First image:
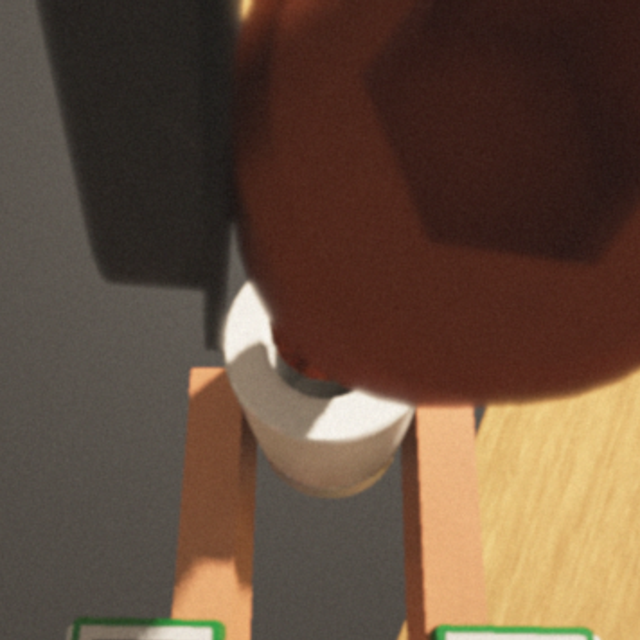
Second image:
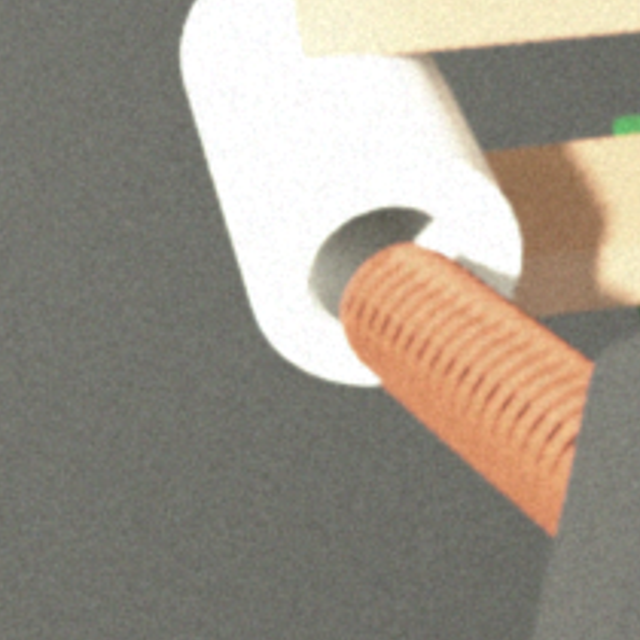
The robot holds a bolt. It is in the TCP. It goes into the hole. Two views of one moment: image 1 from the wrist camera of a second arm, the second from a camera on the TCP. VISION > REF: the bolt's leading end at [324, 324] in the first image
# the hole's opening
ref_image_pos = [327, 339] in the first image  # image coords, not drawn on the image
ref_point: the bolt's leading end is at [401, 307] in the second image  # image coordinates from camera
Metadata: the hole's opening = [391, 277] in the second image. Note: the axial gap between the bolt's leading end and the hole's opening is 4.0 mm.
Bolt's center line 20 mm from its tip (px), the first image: [359, 286]
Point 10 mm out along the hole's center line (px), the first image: [326, 299]
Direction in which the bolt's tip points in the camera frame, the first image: [-0.08, -0.04, 1.00]
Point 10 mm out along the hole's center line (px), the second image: [419, 347]
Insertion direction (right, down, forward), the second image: [-0.34, -0.68, 0.65]
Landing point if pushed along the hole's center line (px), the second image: [390, 280]
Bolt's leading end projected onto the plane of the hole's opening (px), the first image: [324, 339]

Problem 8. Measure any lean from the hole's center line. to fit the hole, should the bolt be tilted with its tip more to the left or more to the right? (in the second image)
right

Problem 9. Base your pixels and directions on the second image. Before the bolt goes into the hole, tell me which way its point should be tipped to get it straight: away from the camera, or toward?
Toward

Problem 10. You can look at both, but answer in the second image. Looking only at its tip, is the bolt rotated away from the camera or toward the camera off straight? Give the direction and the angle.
Away from the camera, 5°

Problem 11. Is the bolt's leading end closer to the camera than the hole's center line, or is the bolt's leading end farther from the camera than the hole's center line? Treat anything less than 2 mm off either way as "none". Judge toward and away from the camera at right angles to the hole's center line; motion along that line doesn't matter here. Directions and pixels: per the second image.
none

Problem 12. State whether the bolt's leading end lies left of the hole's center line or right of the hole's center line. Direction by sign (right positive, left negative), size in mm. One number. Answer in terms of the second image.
-0.2

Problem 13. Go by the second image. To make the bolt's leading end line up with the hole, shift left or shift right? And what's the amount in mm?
0.2 mm right
